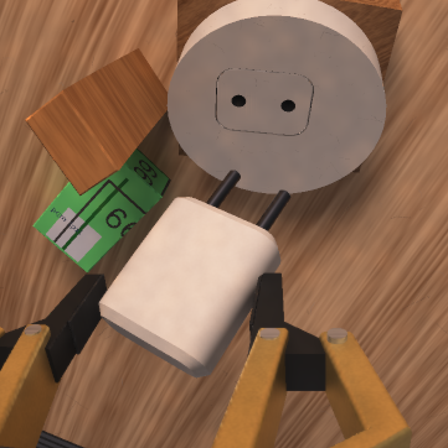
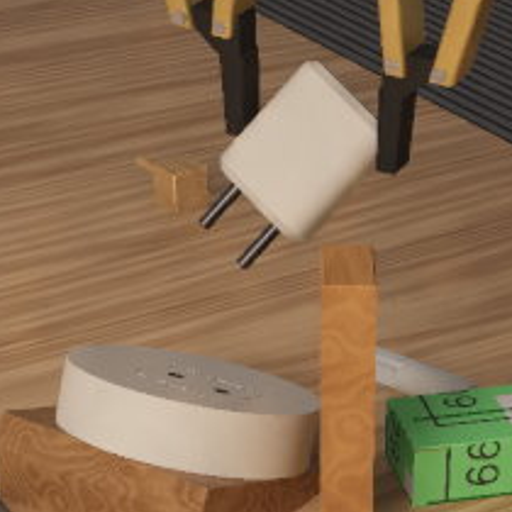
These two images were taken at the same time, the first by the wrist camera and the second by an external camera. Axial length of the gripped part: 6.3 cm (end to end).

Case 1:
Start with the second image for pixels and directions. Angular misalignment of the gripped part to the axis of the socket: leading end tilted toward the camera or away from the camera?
Away
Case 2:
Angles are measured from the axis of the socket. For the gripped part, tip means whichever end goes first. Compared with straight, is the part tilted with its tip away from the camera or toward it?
It's tilted with its tip away from the camera.
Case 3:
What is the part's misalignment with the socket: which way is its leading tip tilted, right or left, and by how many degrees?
Left, 31 degrees
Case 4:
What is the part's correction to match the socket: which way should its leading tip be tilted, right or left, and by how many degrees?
Right, 31 degrees
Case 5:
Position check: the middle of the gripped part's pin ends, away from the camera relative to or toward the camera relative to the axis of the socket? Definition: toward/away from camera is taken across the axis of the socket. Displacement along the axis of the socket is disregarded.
Away
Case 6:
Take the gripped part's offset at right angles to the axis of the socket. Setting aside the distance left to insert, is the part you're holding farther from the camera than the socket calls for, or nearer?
Farther
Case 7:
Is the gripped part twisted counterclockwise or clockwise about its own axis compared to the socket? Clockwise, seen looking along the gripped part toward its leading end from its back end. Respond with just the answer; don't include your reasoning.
Counterclockwise
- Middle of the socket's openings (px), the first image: [263, 103]
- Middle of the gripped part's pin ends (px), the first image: [260, 183]
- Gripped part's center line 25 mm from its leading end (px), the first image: [218, 242]
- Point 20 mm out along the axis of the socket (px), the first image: [259, 134]
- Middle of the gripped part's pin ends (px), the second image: [221, 245]
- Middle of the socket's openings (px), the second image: [198, 383]
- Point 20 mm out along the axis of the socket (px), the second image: [210, 323]
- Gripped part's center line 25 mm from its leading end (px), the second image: [274, 188]
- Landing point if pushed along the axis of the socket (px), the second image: [195, 381]
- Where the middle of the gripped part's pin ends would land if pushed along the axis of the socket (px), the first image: [269, 105]
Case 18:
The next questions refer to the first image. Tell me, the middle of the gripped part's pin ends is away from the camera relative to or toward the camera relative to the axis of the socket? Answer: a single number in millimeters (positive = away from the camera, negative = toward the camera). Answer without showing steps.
0.9
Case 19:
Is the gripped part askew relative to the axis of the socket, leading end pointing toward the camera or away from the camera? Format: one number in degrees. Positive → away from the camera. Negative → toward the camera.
-17
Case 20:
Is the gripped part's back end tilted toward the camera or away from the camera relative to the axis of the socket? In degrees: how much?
17 degrees away
